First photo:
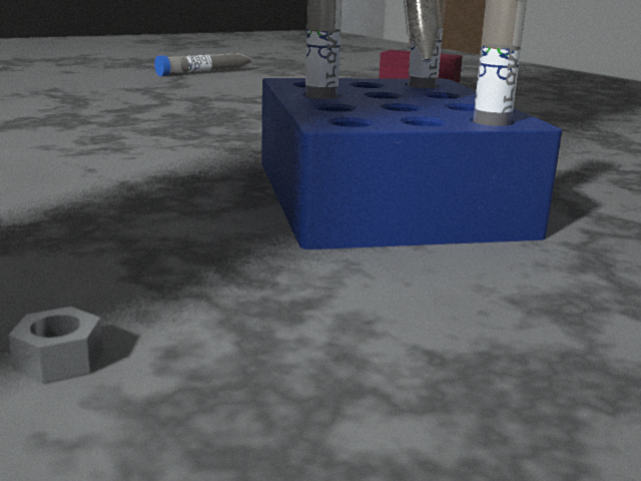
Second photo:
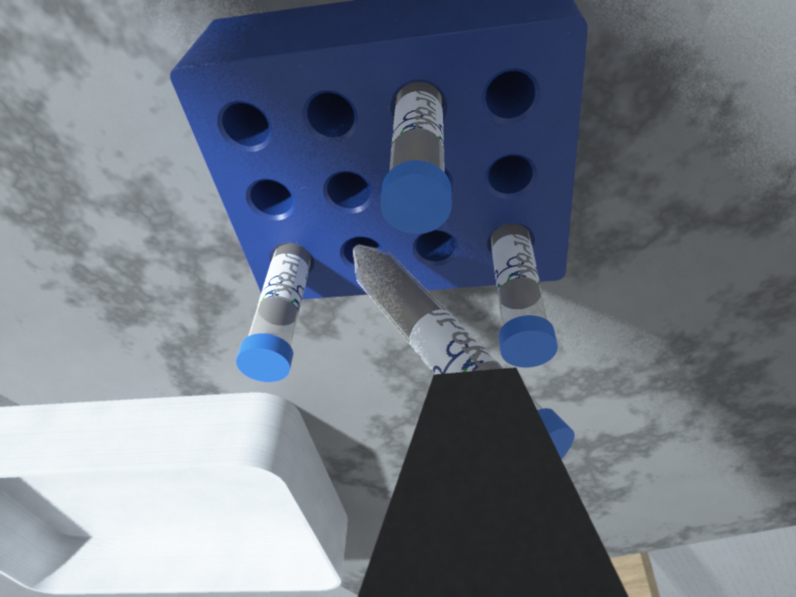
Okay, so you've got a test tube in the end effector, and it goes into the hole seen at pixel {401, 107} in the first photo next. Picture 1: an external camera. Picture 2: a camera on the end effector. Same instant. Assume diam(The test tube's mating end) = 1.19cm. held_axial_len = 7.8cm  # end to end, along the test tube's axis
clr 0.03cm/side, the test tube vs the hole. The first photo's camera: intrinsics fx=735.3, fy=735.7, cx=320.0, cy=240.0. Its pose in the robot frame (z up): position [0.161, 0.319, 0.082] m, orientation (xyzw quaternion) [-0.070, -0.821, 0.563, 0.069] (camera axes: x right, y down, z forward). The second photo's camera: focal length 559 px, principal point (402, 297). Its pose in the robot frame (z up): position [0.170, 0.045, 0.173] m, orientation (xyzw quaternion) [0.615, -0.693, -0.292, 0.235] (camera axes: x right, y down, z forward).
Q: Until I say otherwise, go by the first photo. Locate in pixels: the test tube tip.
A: (427, 60)
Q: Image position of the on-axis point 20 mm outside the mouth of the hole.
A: (405, 47)
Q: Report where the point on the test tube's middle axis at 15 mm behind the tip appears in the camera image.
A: (423, 19)
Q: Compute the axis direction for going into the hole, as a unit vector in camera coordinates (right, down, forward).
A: [-0.03, 0.93, 0.36]
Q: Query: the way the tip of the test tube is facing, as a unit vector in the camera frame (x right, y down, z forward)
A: [0.07, 0.98, -0.18]
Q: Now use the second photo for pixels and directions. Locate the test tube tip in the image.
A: (358, 249)
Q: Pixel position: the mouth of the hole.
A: (348, 192)
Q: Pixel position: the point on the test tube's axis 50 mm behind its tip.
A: (459, 361)
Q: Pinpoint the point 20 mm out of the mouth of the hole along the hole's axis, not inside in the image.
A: (340, 235)
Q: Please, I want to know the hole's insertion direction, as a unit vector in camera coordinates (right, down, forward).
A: [0.03, -0.69, 0.72]
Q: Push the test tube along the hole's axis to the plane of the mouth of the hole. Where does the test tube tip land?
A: (362, 217)
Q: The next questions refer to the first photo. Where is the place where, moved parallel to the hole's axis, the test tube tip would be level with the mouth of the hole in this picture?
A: (423, 105)
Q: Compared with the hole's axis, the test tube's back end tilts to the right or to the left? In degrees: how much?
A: Left, 9.8°
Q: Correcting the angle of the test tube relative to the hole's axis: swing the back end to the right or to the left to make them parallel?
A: Right
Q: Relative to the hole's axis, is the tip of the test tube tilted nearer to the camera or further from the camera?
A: Nearer
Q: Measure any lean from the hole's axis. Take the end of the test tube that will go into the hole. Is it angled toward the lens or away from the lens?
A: Toward the lens
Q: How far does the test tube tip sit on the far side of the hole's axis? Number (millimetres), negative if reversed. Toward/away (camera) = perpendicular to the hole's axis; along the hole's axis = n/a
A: 5
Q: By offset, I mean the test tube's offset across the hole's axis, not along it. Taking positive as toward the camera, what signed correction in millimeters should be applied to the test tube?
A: +5 mm
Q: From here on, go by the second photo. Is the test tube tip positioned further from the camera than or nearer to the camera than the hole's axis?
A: Further
